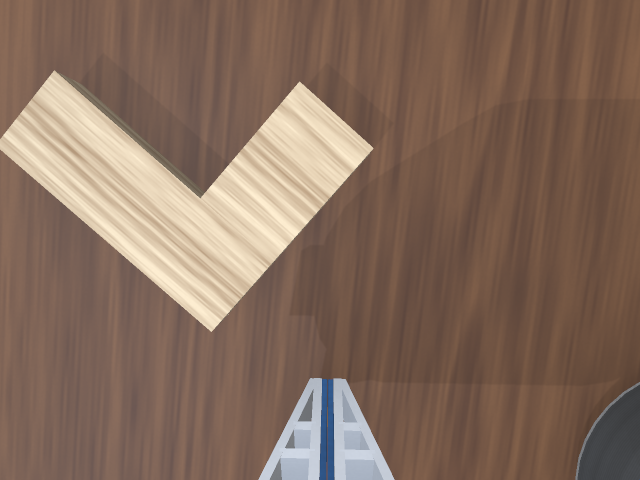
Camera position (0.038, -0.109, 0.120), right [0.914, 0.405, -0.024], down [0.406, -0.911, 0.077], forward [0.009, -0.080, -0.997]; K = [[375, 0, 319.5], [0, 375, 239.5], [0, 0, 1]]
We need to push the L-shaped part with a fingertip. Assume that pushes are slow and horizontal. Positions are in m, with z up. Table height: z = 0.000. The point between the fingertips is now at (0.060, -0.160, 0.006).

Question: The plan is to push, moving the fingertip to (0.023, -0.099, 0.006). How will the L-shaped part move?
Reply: It slides, and turns counterclockwise by about 25° (seen from above).

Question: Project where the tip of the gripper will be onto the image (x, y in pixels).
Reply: (300, 159)

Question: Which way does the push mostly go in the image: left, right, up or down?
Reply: up

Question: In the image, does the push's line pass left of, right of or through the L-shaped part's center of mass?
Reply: Right of it
